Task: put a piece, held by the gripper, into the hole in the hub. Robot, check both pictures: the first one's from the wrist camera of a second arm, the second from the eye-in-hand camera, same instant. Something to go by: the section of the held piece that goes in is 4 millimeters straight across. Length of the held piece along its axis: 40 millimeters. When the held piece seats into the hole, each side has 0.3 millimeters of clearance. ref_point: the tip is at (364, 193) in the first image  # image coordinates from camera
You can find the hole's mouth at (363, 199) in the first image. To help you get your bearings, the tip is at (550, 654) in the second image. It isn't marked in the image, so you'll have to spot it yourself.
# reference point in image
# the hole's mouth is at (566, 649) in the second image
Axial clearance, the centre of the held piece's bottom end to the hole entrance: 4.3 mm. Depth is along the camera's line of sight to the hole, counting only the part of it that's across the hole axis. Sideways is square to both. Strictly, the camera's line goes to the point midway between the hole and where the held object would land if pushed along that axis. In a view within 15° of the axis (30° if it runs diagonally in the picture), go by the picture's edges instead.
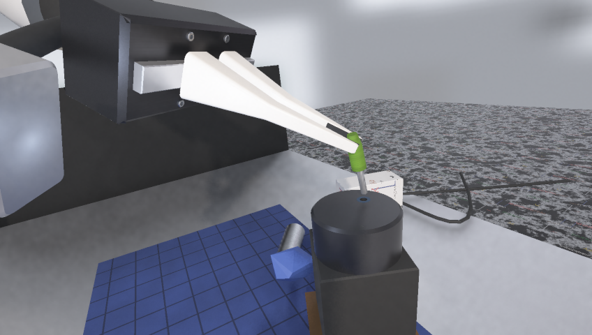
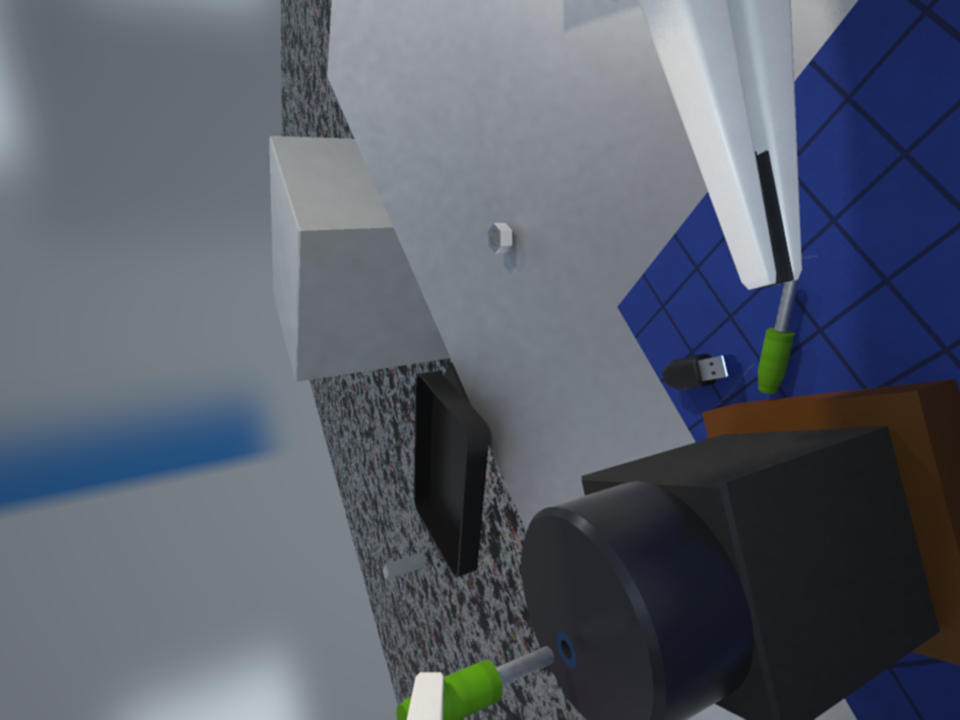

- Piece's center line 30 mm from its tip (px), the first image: (355, 149)
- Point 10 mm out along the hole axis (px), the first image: (363, 184)
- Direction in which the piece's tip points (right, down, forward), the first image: [0.27, 0.85, 0.44]
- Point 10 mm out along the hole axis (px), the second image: (531, 665)
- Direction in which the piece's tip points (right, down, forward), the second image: [0.81, -0.02, 0.59]
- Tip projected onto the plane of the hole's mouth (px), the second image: (564, 647)
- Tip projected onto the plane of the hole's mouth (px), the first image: (364, 199)
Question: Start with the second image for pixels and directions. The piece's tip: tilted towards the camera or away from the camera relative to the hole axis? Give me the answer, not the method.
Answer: Away
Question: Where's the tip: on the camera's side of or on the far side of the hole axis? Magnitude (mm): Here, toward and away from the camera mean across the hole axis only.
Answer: Far side, 0.4 mm
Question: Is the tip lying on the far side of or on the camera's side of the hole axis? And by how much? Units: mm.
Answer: Far side, 0.4 mm
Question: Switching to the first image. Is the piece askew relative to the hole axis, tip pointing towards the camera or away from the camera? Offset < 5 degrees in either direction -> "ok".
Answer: Away
